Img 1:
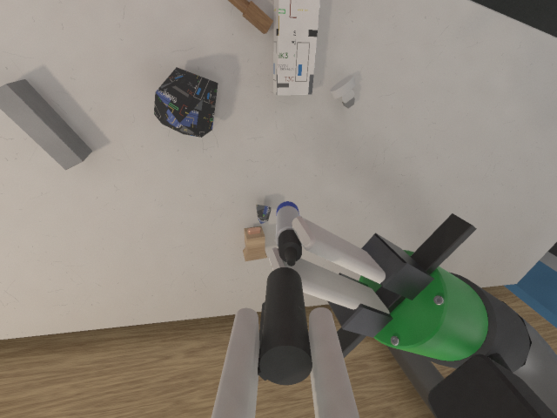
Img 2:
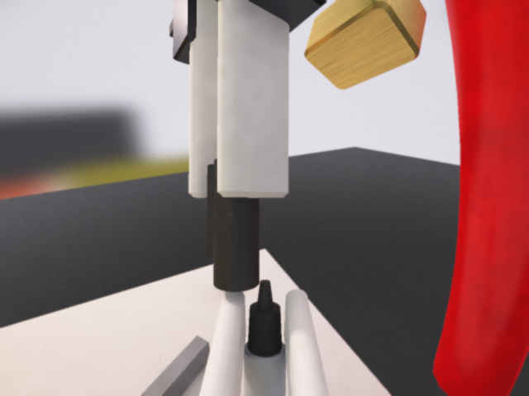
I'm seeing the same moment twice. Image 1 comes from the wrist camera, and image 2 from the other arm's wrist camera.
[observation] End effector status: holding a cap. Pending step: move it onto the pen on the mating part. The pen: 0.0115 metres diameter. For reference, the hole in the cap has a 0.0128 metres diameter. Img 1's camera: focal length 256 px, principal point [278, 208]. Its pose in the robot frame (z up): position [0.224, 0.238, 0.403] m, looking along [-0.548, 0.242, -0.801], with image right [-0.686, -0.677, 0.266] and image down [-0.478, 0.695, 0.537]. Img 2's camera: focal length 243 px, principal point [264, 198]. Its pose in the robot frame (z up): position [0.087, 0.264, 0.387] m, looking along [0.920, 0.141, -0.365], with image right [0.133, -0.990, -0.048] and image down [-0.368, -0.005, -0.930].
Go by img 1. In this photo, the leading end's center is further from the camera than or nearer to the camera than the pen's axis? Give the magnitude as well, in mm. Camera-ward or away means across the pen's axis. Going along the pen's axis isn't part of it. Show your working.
Img 1: leading end at [284, 281], pen at [291, 262]
Img 2: leading end at [236, 283], pen at [265, 281]
Let g be the gap along the axis, d the offset away from img 1's camera, and s the offset to the right in img 1
s ≈ -3.3 mm
In img 1 it looks 7.8 mm out along the axis: 0.51 g + 0.86 d + 0.03 s = 7.8
In img 2 it looks -0.8 mm out along the axis: 0.95 g - 0.2 d - 0.25 s = -0.8
Solving: g = 0.2 mm, d = 9.1 mm
Final answer: 9.1 mm further
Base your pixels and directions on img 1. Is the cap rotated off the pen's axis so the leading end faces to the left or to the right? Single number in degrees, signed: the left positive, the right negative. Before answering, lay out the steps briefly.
Leading end at [284, 281]
30 mm back along its center line: [285, 338]
If it were straight, that would be at [285, 338]
The difference has a component of 0.0 px to the right
At about 3.18 px/mm, that's 0.0 / 3.18 = 0.0 mm
Its rear end leans asin(0.0 / 30) = 0° that way
Final answer: 0
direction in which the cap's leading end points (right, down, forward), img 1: [0.01, -0.32, 0.95]
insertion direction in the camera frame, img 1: [0.01, -0.32, 0.95]
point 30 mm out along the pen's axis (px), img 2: [265, 191]
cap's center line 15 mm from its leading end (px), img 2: [236, 237]
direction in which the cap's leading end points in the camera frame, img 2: [-0.01, 1.00, 0.00]
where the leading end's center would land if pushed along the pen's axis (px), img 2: [236, 284]
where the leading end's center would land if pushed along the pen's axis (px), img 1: [284, 281]
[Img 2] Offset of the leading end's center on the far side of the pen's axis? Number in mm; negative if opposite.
-2.4
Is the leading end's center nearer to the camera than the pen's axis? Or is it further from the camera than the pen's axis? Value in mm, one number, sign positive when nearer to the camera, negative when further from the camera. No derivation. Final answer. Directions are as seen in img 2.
2.4
